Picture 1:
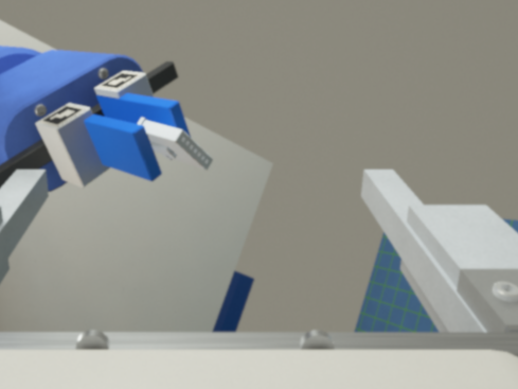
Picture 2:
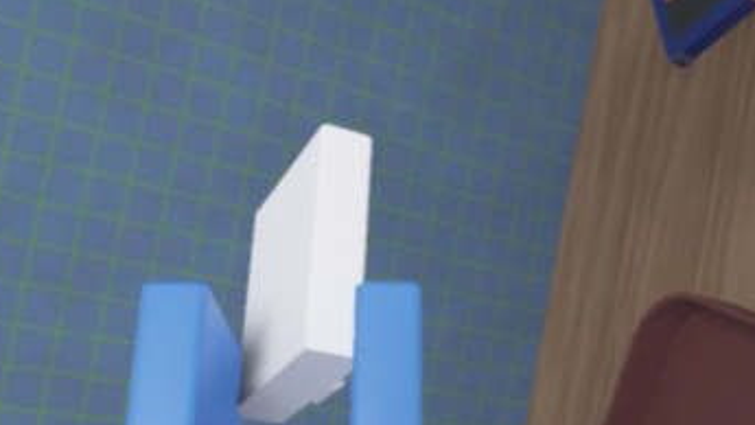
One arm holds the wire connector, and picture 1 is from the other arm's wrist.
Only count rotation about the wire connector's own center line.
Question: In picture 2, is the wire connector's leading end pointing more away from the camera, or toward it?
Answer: Away

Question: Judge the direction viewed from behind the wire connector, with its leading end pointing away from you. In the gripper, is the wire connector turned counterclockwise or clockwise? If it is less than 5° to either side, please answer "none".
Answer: Clockwise
